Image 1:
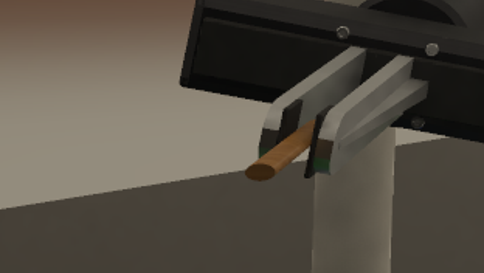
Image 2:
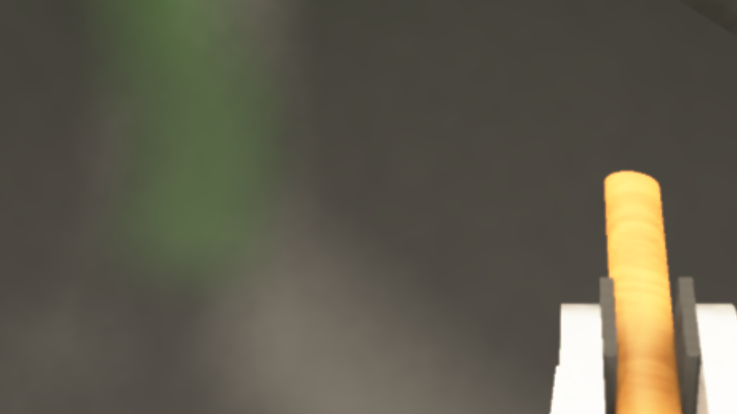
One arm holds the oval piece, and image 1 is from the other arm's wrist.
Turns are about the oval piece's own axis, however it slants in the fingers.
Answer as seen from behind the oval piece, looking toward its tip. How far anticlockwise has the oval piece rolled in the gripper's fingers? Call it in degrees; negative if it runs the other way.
-11

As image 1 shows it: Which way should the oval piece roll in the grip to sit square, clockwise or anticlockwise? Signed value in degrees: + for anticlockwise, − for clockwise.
-11

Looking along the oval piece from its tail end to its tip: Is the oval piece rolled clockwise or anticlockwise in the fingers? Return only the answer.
clockwise
